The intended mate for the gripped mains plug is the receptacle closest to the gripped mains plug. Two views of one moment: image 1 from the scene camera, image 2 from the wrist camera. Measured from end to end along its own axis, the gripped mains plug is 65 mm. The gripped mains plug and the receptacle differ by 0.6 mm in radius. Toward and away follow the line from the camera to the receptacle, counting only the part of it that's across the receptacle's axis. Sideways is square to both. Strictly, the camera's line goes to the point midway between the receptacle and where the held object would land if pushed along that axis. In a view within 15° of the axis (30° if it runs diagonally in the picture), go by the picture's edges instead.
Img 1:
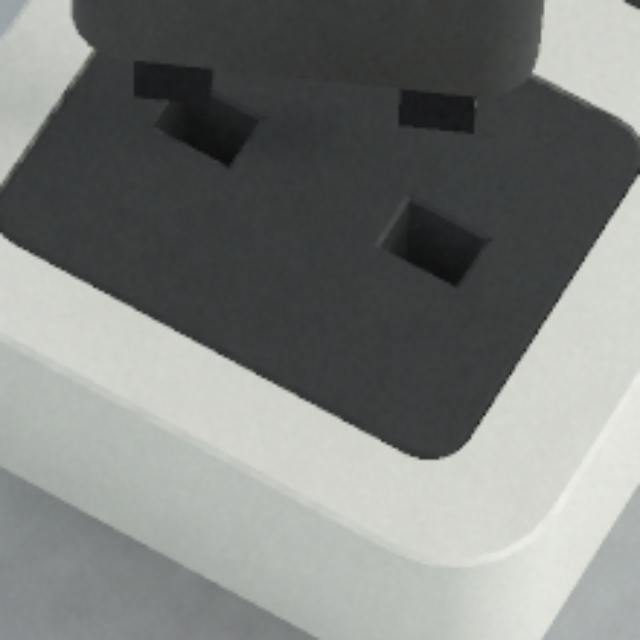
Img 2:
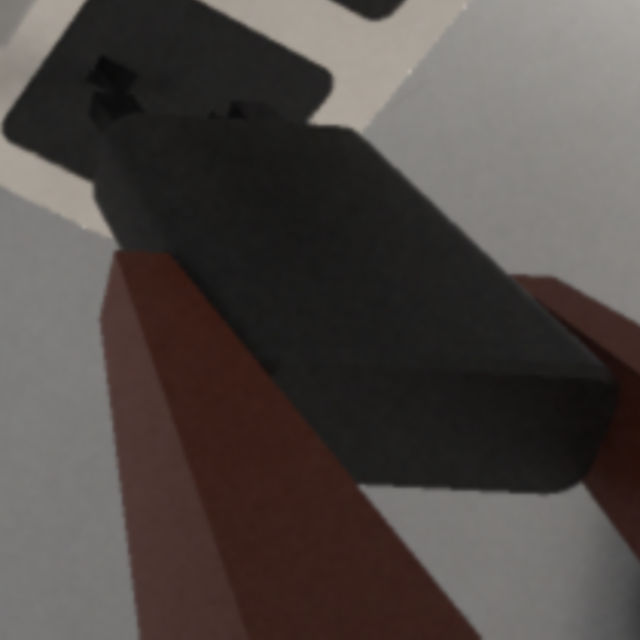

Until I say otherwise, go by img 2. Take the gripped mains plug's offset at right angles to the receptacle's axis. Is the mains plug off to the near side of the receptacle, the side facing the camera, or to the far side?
near

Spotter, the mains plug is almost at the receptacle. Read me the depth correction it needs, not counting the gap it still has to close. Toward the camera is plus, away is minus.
-3.9 mm

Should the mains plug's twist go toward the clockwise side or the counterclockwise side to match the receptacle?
clockwise

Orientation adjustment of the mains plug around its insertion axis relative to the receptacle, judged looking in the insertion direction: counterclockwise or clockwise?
clockwise

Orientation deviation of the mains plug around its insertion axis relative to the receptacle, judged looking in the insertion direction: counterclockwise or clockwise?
counterclockwise
